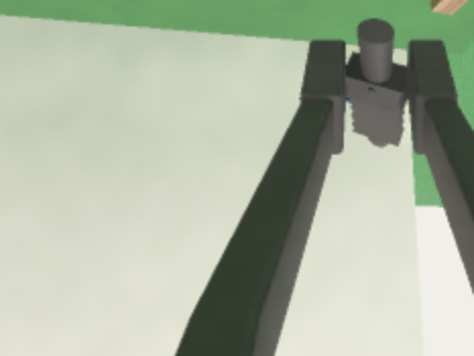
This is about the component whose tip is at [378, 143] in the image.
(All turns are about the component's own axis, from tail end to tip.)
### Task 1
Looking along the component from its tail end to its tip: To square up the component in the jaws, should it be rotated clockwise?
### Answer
No

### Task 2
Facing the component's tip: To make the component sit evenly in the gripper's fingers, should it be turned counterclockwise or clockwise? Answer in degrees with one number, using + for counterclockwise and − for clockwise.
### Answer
-20.0

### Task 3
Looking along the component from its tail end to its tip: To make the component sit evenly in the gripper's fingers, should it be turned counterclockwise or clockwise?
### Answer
Counterclockwise

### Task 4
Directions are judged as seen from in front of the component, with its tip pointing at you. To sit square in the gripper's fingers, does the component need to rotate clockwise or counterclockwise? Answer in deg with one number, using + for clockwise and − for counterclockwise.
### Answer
20.0
